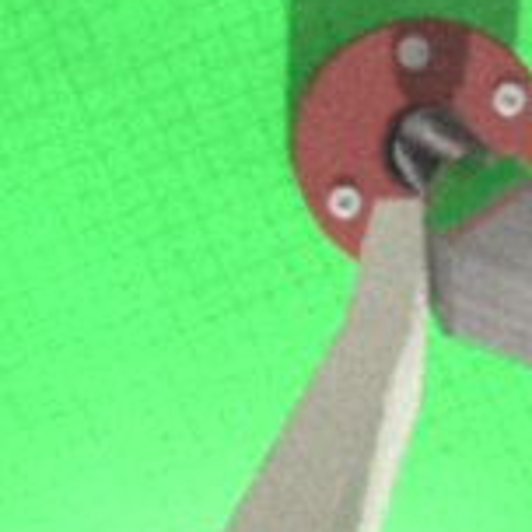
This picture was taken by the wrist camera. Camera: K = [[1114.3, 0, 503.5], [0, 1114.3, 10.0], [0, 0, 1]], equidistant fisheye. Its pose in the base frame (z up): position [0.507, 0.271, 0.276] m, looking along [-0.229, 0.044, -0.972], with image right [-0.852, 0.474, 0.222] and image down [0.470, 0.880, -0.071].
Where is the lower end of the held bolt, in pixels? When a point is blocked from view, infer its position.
(433, 145)
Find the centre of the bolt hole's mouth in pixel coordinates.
(427, 150)
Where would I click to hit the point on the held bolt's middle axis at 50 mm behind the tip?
(488, 219)
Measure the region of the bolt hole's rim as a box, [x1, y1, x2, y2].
[387, 110, 466, 189]
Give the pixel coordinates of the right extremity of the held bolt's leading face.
(469, 144)
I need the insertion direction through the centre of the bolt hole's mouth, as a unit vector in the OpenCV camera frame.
[-0.22, 0.07, 0.97]
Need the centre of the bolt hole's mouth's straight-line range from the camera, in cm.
23.0 cm
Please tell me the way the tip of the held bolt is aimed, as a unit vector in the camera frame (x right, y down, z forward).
[-0.23, -0.11, 0.97]
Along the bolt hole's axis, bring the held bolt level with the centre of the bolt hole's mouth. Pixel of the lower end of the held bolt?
(425, 142)
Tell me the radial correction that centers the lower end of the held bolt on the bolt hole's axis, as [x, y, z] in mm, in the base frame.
[0.6, 1.5, 0.0]
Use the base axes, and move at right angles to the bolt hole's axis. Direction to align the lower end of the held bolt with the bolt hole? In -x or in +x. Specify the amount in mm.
+x, 0.6 mm
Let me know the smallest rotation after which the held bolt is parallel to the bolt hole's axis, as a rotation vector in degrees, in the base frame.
[10, -5, 0]
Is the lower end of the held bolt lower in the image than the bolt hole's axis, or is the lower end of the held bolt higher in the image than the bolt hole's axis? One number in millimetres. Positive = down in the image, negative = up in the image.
-1.6
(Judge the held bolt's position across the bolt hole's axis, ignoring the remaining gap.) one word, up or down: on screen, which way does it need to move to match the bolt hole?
down
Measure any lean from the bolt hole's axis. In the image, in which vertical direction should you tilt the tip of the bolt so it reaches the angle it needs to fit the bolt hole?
Down
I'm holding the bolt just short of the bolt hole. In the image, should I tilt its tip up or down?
Down
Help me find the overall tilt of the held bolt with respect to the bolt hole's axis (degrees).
11 degrees
